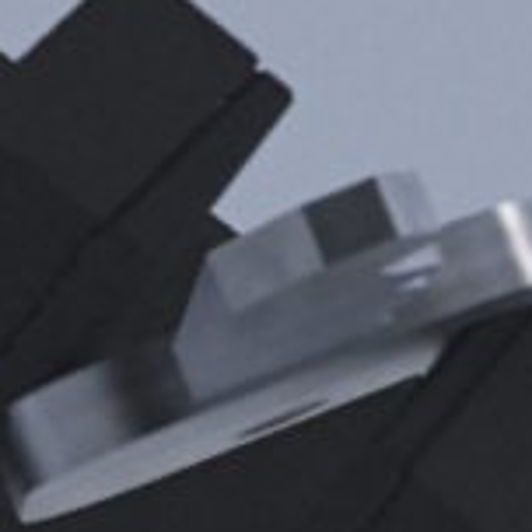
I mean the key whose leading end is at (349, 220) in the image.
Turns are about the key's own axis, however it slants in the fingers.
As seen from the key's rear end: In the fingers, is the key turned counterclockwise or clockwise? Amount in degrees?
Counterclockwise, 29 deg

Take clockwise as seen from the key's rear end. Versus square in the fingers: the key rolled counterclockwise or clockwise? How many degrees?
Counterclockwise, 29 deg

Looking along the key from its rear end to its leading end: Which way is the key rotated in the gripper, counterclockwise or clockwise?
Counterclockwise

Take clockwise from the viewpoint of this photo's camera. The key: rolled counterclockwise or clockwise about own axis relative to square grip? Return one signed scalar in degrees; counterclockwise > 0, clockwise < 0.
-29
